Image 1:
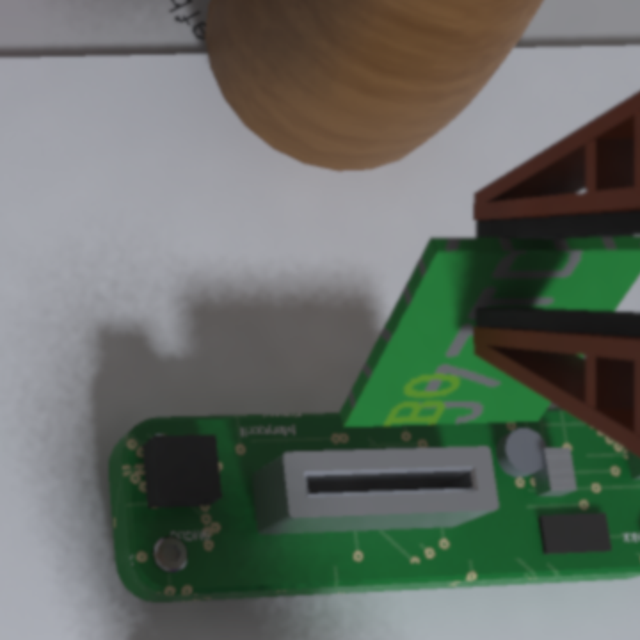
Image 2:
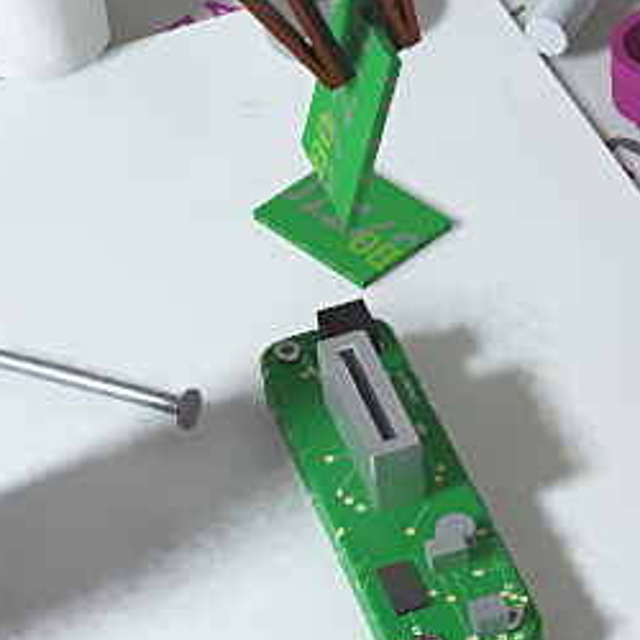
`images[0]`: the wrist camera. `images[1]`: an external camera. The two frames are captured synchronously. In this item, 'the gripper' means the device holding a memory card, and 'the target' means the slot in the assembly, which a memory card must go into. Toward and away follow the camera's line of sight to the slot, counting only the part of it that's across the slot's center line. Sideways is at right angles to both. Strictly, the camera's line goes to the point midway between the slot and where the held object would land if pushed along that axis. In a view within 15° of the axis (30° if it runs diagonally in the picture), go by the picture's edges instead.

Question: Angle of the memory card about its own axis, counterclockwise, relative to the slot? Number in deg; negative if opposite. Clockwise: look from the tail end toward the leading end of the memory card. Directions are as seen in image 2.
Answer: 0
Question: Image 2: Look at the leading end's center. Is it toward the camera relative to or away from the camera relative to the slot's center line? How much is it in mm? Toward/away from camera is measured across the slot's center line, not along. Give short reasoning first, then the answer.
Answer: Image 2: leading end at [328, 185], slot at [367, 391]
Image 1: leading end at [439, 417], slot at [392, 481]
Let g be the gap along the axis, d the offset away from image 2's camera, and s the offset to the right in image 2
s ≈ -2.0 mm
In image 2 it looks 34.6 mm out along the axis: 0.72 g + 0.69 d = 34.6
In image 1 it looks 8.2 mm out along the axis: 0.43 g - 0.73 d + 0.52 s = 8.2
Solving: g = 38.5 mm, d = 10.0 mm
=> Away, 10.0 mm
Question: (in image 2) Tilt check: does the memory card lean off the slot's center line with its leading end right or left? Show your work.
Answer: Leading end at [328, 185]
30 mm back along its center line: [369, 30]
If it were straight, that would be at [308, 39]
The difference has a component of 61.3 px right
At about 6.33 px/mm, that's 61.3 / 6.33 = 9.7 mm
Its tail end leans asin(9.7 / 30) = 19° that way, so its leading end points left
=> Left
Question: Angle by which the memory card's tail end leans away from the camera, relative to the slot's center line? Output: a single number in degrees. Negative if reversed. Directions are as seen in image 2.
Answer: +6
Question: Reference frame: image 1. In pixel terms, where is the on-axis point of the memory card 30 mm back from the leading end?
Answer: [537, 256]
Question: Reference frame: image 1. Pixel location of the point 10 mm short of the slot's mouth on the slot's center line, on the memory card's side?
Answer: [421, 466]
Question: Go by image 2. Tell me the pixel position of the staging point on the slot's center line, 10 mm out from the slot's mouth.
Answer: [361, 349]
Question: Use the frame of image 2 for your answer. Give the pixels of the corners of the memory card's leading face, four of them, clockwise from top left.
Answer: [300, 144], [312, 144], [356, 228], [344, 228]
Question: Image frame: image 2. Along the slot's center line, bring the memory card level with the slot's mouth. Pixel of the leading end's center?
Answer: [350, 354]
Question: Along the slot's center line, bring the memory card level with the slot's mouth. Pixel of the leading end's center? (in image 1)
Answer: [322, 481]
